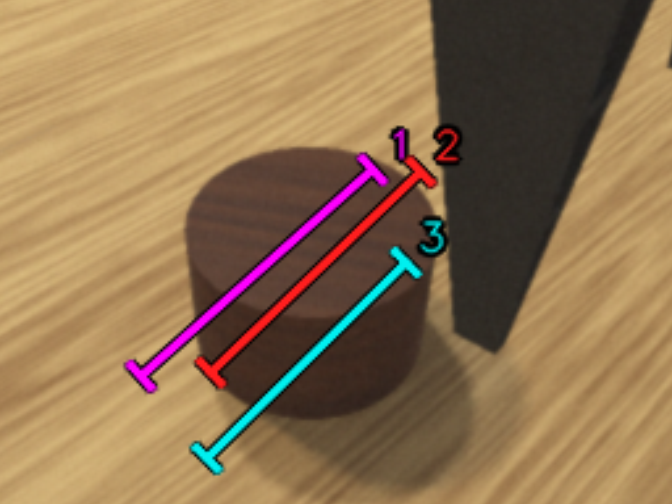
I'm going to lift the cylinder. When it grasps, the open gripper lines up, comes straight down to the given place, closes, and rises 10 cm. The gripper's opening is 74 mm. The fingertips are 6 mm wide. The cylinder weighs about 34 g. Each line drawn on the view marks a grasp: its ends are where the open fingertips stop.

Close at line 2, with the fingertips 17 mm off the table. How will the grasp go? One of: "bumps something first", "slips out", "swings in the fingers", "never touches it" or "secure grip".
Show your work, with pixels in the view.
Open fingertips: [210, 372] and [420, 171]
Way in: clear.
The fingers overlap it by 14 mm from their tips.
Width at the pads: 48 mm
Once gripped, the pads press on it head-on.
Weight: about 34 g
Center of mass: [310, 276], 1 mm horizontally from the middle of where it's gripped
The pads can hold that.
Answer: secure grip
